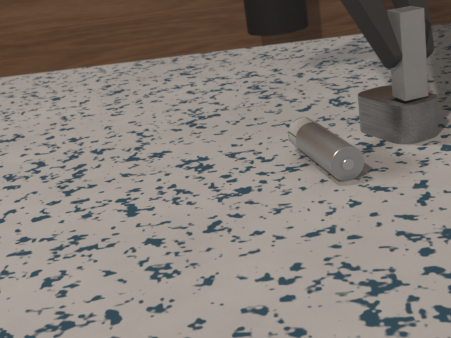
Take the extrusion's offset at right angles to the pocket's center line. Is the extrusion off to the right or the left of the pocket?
It's off to the right.
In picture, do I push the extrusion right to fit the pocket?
No
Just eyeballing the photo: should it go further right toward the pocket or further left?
It should go further left.
